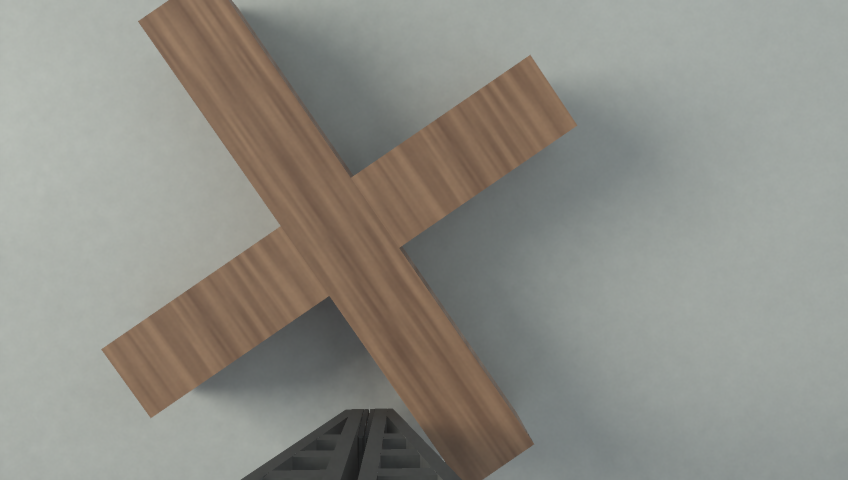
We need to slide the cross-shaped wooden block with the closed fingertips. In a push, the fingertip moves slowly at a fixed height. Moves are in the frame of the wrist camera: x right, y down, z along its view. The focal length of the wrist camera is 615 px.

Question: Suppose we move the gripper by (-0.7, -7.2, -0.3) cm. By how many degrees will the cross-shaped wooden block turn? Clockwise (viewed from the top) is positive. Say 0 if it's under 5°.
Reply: 0
